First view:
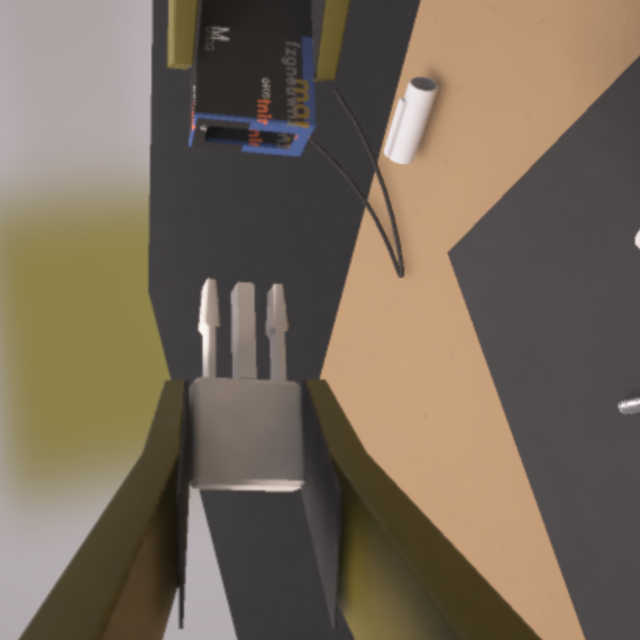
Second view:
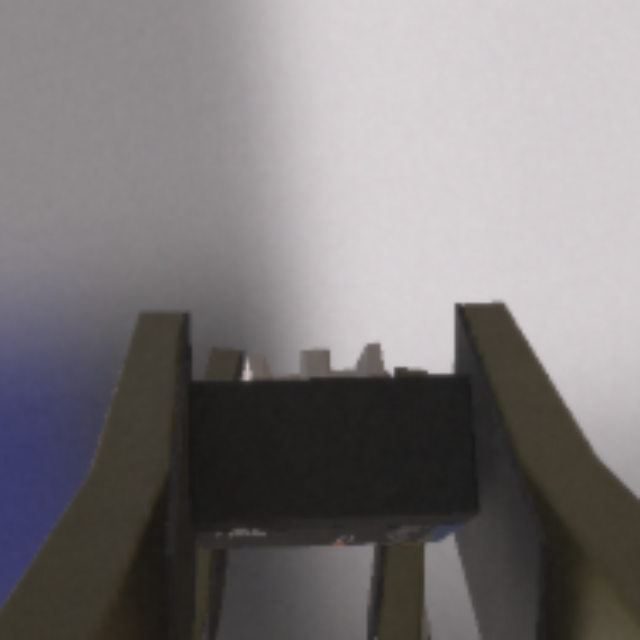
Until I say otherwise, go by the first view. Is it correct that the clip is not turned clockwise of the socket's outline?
No

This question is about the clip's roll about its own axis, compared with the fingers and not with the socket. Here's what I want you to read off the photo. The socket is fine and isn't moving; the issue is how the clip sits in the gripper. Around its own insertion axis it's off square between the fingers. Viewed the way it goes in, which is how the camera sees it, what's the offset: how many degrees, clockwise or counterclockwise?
11 degrees clockwise

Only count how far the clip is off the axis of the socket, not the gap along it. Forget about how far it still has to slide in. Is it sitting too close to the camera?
No

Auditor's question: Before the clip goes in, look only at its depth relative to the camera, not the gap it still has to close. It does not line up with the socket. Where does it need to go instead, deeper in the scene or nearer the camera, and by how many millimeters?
Nearer the camera, 17 mm

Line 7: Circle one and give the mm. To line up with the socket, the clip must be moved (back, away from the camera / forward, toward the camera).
Forward, toward the camera, 17 mm

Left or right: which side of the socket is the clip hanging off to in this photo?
left

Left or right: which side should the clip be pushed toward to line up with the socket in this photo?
right
